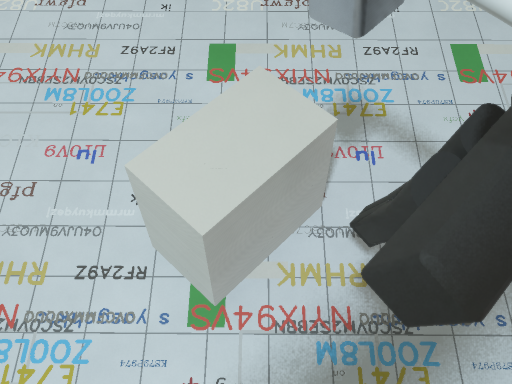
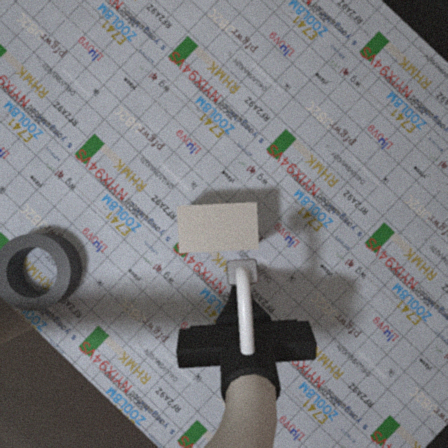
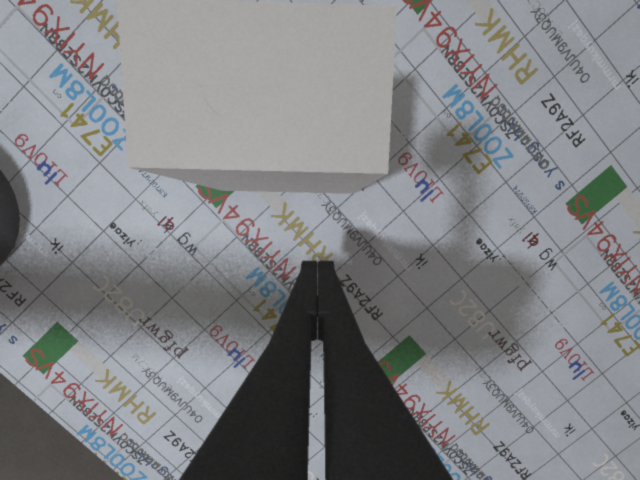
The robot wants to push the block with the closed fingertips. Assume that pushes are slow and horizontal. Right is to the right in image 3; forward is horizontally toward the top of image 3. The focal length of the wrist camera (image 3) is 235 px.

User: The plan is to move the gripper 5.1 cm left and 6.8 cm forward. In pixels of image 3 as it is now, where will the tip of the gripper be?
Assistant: (222, 150)

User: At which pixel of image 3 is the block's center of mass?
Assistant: (278, 131)

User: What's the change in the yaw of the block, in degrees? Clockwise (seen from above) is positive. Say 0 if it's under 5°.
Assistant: 22
